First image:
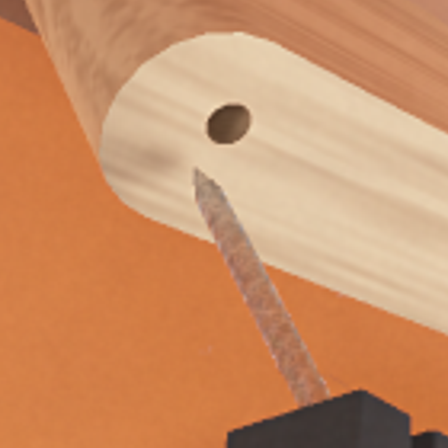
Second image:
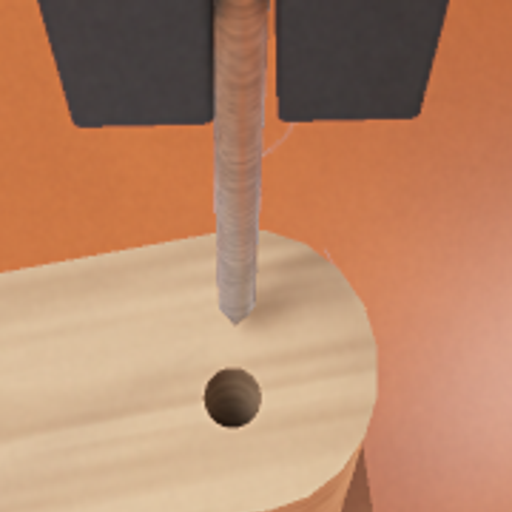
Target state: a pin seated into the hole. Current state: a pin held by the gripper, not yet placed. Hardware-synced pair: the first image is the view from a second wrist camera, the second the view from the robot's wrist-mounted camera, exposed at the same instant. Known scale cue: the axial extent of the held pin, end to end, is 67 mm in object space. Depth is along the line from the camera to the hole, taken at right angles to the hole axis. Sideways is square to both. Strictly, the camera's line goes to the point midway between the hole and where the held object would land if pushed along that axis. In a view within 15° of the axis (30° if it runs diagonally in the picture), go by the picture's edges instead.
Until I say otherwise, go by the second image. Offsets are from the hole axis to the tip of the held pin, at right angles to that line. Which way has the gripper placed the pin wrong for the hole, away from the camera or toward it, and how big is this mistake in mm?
Away from the camera, 4.2 mm.
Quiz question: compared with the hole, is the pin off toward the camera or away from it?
Away from it
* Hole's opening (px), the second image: (232, 398)
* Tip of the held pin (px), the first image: (195, 169)
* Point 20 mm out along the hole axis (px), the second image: (234, 256)
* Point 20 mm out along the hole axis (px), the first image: (319, 288)
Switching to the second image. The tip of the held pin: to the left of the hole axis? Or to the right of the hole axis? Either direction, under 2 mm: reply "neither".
neither
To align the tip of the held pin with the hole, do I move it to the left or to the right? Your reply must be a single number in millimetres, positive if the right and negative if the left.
-0.2
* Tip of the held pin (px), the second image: (235, 323)
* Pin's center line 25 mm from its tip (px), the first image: (306, 385)
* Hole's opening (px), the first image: (228, 124)
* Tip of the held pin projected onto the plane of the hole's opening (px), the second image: (235, 330)
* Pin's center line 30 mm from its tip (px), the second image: (240, 23)
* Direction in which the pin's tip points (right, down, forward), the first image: [-0.34, -0.74, 0.58]
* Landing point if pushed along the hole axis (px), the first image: (190, 160)
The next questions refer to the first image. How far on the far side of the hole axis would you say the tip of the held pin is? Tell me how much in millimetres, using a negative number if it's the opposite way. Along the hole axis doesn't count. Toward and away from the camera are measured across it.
1.3
